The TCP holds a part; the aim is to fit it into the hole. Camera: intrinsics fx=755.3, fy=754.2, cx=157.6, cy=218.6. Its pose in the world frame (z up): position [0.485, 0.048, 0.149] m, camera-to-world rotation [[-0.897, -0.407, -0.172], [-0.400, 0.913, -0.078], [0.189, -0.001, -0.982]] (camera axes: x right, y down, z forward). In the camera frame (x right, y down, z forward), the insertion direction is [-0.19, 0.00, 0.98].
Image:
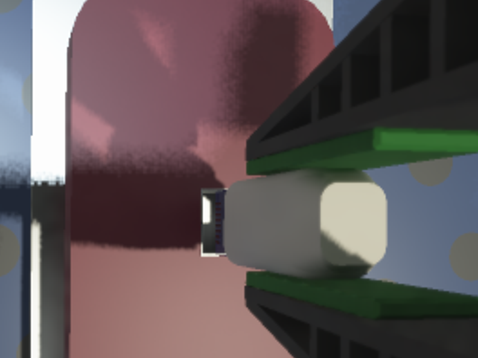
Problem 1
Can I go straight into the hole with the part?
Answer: Yes. It's lined up and straight, so slide it straight in.
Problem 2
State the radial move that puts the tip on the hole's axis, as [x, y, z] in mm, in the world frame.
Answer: [0.0, -0.2, 0.0]
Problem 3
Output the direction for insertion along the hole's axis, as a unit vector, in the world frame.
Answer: [0.00, 0.00, -1.00]
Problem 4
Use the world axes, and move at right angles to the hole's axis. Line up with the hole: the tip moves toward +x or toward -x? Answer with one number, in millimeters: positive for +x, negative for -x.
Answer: 0.0
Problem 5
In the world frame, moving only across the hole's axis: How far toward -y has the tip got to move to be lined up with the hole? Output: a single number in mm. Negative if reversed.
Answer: 0.2
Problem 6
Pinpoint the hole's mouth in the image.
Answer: (220, 222)
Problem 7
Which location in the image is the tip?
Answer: (232, 223)
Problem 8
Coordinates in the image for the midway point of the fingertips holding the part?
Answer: (283, 223)
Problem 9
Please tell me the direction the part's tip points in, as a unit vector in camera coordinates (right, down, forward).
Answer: [-0.19, 0.00, 0.98]
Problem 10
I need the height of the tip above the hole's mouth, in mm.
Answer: 8.2 mm
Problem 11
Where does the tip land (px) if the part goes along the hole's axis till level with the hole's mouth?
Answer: (220, 222)
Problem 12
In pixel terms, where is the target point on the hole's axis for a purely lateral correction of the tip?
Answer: (232, 222)
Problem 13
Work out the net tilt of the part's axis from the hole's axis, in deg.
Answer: 0 degrees
